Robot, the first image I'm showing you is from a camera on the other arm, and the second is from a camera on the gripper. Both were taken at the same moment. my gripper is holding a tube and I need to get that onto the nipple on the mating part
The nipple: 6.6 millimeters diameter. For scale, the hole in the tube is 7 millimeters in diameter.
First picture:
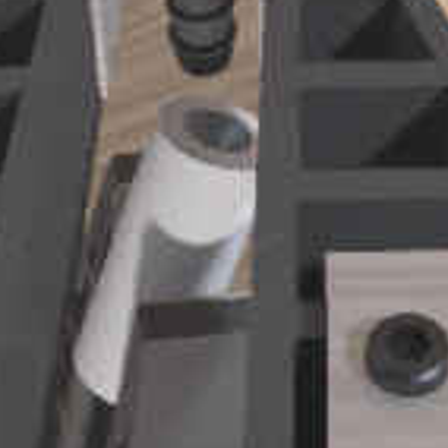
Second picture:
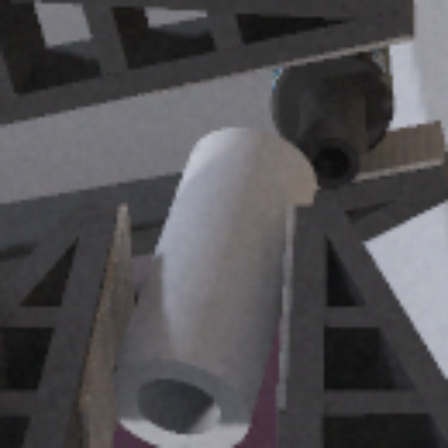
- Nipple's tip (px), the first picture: [204, 58]
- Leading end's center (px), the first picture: [218, 130]
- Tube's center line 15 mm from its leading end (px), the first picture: [171, 262]
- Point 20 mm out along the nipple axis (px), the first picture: [214, 201]
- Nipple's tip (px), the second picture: [331, 163]
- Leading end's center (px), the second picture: [253, 173]
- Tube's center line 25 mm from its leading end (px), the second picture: [185, 384]
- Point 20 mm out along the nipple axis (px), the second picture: [330, 250]
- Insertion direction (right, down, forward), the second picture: [-0.02, -0.36, 0.93]
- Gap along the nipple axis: 0.0025 m
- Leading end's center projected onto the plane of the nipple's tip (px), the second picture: [254, 163]
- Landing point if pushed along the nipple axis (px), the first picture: [217, 110]
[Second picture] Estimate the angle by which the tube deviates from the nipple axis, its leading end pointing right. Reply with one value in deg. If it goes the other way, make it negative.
9
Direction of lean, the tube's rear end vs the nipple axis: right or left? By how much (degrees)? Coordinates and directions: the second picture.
Left, 9°
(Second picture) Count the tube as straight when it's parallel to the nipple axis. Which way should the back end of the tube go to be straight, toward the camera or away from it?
Toward the camera, by 24°.
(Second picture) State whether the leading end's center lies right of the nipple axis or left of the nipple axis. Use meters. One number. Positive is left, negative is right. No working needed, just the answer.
0.0072
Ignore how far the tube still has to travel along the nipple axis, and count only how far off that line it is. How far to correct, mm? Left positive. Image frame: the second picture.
-7.2 mm
